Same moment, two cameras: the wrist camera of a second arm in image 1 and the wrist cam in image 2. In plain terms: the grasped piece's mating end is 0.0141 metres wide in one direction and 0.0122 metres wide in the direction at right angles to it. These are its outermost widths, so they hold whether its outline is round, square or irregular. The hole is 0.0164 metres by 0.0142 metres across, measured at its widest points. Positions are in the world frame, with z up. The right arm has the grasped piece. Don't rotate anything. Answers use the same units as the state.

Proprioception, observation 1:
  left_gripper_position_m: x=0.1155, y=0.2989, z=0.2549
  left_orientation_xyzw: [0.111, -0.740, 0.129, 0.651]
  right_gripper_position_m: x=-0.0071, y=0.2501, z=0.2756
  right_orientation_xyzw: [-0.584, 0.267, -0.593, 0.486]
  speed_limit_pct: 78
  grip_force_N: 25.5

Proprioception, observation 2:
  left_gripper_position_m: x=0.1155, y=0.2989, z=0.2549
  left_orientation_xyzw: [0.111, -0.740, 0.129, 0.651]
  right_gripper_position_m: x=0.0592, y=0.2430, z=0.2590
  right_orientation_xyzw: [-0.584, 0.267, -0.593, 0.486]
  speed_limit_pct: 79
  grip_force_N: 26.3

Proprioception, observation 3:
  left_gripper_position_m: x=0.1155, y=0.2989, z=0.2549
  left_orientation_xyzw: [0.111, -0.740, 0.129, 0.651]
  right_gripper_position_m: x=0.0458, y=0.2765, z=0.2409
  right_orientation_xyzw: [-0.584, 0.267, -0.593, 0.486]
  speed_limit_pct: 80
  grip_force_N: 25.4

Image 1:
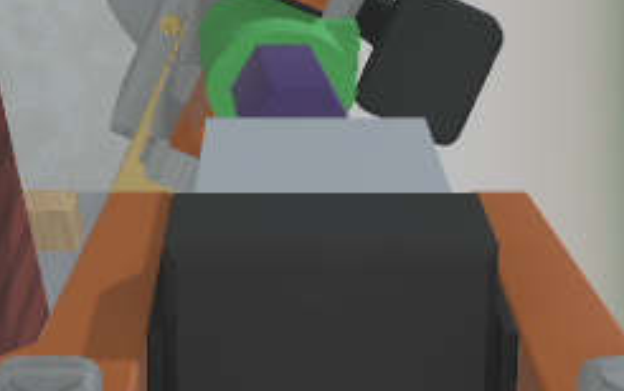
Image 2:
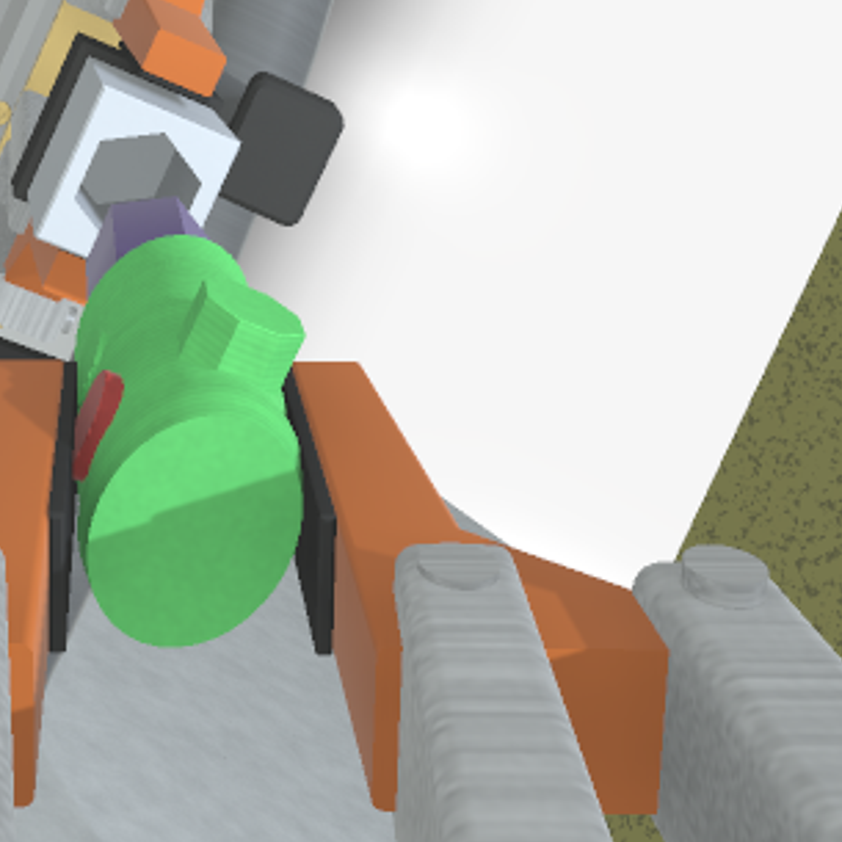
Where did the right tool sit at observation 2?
x=0.0592, y=0.2430, z=0.2590
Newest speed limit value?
80%
